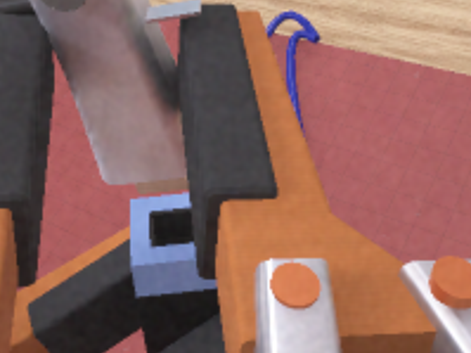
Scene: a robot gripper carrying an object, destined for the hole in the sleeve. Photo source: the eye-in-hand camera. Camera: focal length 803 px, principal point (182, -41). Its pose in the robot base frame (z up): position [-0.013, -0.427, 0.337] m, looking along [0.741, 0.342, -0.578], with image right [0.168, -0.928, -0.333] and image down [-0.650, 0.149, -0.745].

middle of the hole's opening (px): (181, 225)
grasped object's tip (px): (166, 179)
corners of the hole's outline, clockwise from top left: (151, 213), (208, 207), (211, 238), (152, 245)
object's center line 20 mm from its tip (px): (128, 87)
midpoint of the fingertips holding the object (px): (116, 45)
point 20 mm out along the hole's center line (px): (169, 136)
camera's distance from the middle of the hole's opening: 13.8 cm
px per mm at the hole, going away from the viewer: 4.9
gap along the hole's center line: 9.1 mm
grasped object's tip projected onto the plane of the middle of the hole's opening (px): (171, 217)
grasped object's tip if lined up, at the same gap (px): (176, 187)
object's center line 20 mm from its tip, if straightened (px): (153, 82)
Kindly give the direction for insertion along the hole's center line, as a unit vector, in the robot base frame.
[-0.15, 0.23, -0.96]
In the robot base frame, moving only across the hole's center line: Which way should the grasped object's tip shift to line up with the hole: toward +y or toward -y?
-y
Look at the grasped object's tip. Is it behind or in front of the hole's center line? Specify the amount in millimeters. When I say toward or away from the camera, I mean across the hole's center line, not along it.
1.9 mm behind
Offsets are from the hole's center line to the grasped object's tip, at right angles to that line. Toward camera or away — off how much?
1.9 mm away from the camera.
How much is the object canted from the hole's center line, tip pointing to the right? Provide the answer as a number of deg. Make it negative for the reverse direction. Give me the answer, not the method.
11
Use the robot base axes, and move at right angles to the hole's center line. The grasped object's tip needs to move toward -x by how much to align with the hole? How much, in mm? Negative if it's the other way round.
1.4
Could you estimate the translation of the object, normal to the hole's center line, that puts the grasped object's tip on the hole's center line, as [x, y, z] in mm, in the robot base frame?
[-1.4, -1.8, -0.2]
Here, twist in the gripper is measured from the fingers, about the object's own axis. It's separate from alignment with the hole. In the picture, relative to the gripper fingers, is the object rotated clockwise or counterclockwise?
It's rotated clockwise.
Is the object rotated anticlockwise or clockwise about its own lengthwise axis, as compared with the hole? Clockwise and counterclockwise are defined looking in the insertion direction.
clockwise
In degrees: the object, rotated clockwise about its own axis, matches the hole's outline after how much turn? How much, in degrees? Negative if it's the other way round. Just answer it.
-10
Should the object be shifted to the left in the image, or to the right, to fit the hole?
It should be shifted to the right.
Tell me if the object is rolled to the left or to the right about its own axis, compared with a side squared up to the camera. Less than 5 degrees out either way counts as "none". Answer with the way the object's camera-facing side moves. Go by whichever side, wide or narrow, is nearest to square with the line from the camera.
left
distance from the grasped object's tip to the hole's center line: 2.3 mm
